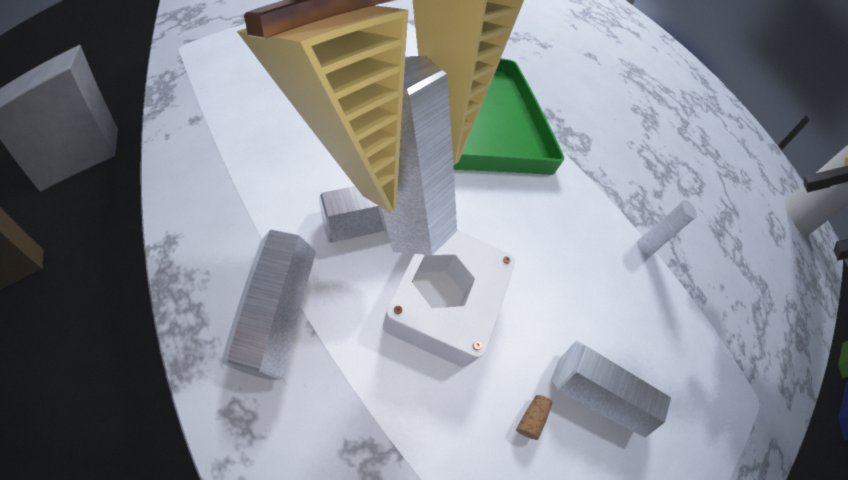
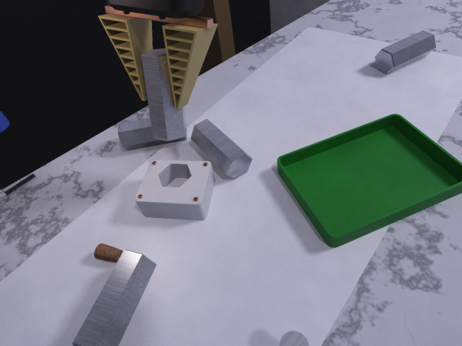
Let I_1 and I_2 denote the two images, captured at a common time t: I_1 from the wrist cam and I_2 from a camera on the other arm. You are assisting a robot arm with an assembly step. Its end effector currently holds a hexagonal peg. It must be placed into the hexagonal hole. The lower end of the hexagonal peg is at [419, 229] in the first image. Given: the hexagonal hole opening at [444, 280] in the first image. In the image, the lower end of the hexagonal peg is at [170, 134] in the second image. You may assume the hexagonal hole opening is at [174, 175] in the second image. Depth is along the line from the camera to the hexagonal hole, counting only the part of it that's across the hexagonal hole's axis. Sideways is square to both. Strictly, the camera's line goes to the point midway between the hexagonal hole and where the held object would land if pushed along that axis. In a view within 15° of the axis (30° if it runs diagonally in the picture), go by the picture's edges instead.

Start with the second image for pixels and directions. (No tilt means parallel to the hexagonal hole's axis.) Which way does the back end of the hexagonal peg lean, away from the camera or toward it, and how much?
Away from the camera, 15.1 degrees.
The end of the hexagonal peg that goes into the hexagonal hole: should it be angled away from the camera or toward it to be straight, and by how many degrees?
Away from the camera, 15.1°
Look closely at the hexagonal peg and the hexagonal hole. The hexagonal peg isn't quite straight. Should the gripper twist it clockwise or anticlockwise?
anticlockwise
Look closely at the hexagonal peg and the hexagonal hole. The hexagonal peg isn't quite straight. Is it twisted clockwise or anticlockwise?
clockwise
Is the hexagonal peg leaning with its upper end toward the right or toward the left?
Its upper end is leaning toward the right.
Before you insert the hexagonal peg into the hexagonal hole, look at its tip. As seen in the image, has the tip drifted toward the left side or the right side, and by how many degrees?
The left side, 12.1 degrees
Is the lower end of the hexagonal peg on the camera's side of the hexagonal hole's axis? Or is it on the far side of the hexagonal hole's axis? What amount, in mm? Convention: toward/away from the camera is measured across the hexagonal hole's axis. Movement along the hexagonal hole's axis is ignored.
far side, 19 mm
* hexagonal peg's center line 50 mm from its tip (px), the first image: [404, 137]
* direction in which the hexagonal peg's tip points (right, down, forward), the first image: [0.11, 0.65, 0.75]
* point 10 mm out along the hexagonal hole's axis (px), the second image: [172, 168]
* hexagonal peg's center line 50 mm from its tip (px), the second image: [164, 82]
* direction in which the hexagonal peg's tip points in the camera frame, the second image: [0.01, 0.87, 0.50]
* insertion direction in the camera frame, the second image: [0.13, 0.66, 0.74]
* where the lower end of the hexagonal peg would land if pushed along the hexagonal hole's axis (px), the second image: [179, 160]
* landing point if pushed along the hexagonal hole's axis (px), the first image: [408, 265]
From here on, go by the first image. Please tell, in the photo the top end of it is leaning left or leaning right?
left
